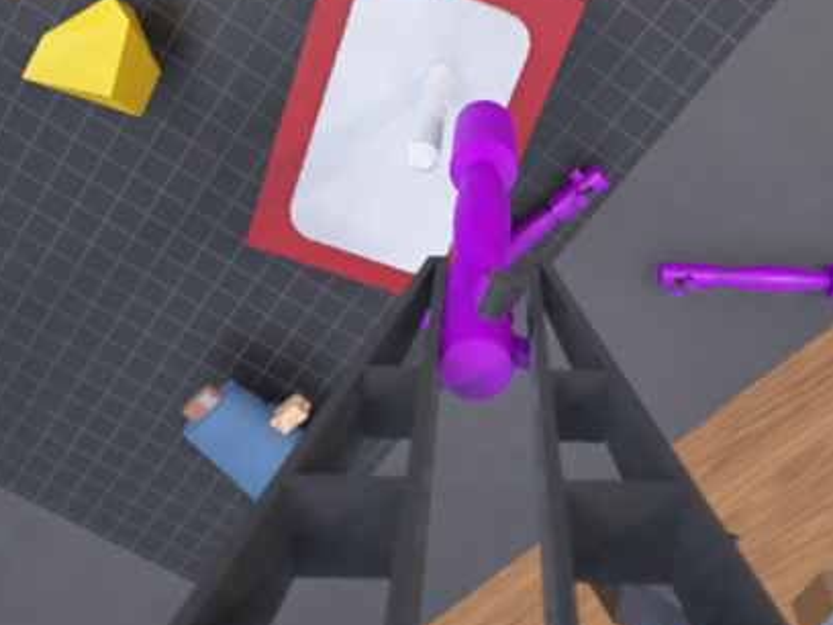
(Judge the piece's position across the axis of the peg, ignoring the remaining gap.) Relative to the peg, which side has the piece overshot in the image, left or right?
Right

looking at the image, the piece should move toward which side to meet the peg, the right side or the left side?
the left side

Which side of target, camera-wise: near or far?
Near.

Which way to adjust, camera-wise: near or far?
Far.
